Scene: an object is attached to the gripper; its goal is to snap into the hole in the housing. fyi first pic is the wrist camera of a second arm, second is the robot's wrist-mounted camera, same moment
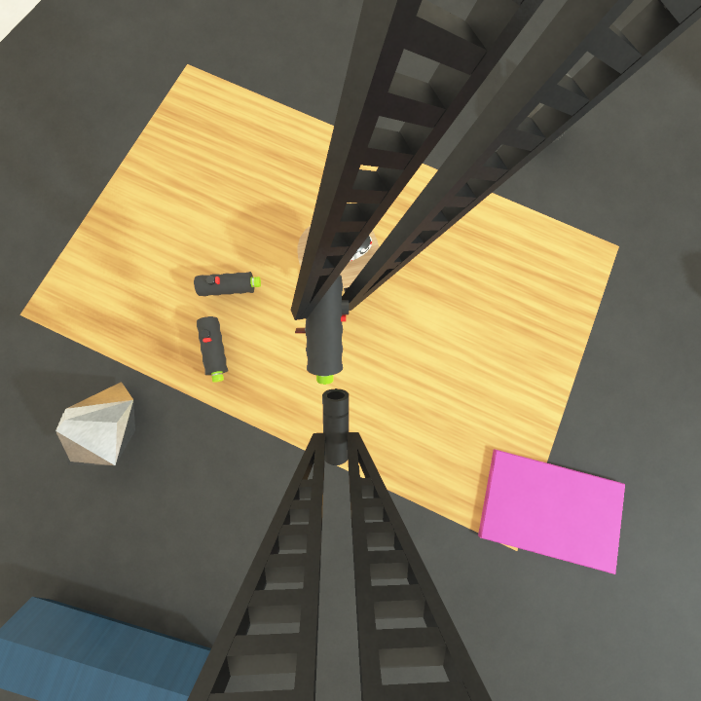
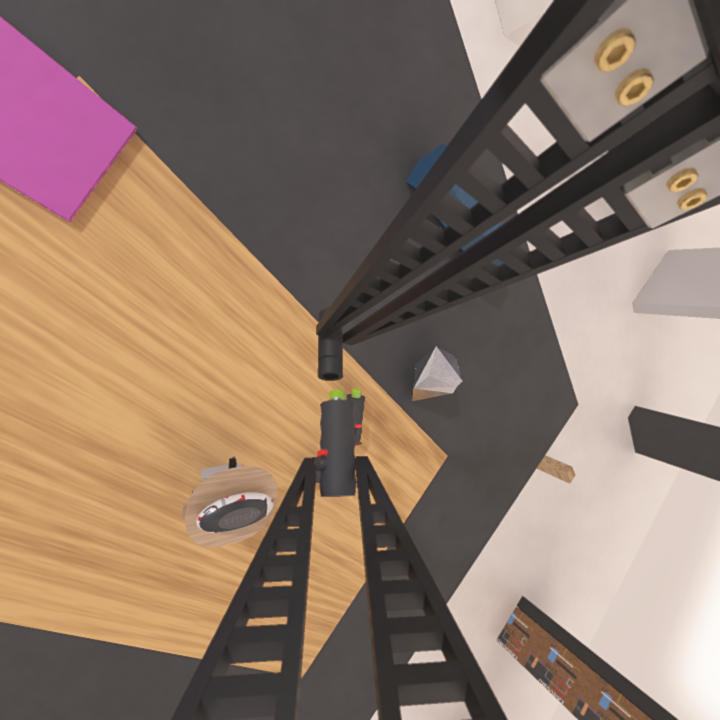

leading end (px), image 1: (325, 380)
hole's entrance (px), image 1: (335, 394)
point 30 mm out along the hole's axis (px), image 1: (335, 316)
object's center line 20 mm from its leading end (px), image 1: (324, 328)
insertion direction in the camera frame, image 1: [-0.01, 0.93, 0.36]
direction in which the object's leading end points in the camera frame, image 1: [-0.01, 0.93, 0.36]
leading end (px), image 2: (337, 392)
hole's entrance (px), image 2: (330, 376)
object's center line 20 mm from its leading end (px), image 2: (337, 443)
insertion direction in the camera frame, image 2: [-0.03, -0.92, 0.40]
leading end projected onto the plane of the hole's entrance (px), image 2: (337, 379)
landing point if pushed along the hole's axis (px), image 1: (325, 393)

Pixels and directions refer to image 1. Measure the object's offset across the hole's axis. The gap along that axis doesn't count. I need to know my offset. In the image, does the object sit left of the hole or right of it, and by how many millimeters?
Left of it, 4 mm

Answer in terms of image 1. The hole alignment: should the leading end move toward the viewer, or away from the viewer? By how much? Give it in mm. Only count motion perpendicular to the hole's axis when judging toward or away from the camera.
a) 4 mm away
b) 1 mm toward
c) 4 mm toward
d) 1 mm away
b

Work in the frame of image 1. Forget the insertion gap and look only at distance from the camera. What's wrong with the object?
Too far from the camera.
